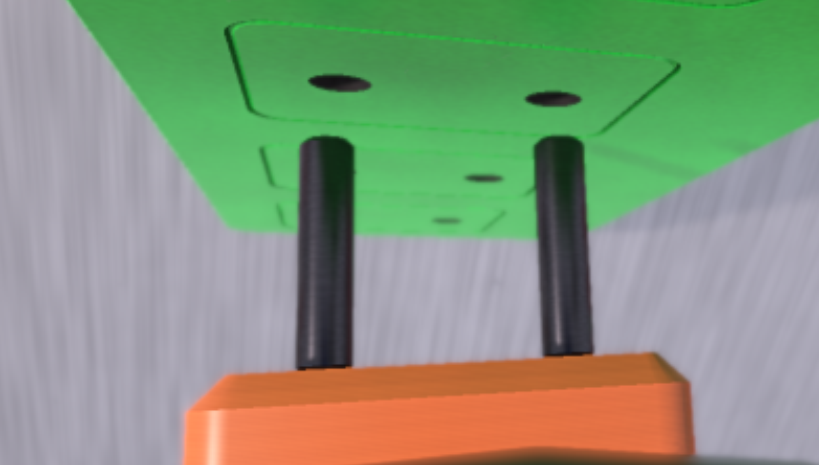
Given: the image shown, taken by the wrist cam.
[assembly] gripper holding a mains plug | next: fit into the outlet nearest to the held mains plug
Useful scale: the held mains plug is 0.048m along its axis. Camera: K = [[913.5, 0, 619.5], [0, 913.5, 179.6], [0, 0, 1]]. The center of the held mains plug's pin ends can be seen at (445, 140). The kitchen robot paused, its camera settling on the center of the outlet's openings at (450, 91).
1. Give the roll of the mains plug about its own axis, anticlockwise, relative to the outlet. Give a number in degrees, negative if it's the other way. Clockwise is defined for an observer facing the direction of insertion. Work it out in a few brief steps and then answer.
Across its tip, its midline runs from (300, 141) to (582, 140)
Matched to the outlet, that would run from (299, 136) to (579, 144)
So it's rolled about 6° anticlockwise
Answer: 6

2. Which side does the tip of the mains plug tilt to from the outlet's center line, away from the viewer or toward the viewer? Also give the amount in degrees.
Away, 2 degrees

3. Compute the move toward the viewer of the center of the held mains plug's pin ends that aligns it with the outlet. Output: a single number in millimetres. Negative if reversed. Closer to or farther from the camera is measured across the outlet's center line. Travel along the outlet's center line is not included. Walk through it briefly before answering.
Tip at (445, 140), outlet at (450, 91)
Gap along the axis ≈ 5.7 mm
Pushed straight in, it lands at (447, 75)
Its miss has a component of 15.8 px toward the viewer
Scale that way ≈ 3.33 px/mm
Offset = 15.8 / 3.33 = 4.7 mm
Answer: -4.7

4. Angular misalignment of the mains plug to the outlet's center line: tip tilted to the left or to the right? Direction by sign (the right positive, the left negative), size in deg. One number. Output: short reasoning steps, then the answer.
Tip at (445, 140)
20 mm back along its center line: (450, 384)
If it were straight, that would be at (439, 385)
The difference has a component of 10.2 px to the right
At about 12.85 px/mm, that's 10.2 / 12.85 = 0.8 mm
Its tail end leans asin(0.8 / 20) = 2° that way, so its tip points to the left
Answer: -2

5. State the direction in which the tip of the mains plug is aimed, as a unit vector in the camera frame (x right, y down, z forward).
[-0.06, -0.97, 0.22]

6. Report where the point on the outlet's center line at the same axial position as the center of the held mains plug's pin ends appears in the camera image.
(449, 153)
